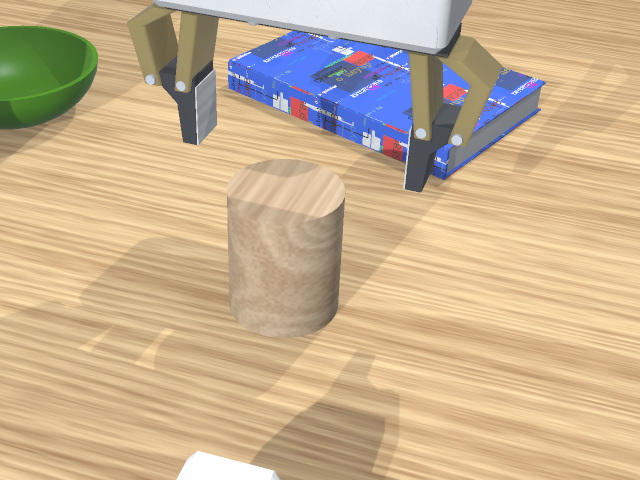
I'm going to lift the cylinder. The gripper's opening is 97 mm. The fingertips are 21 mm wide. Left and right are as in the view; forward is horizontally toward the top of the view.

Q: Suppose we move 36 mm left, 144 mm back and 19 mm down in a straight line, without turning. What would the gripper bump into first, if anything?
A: Nothing
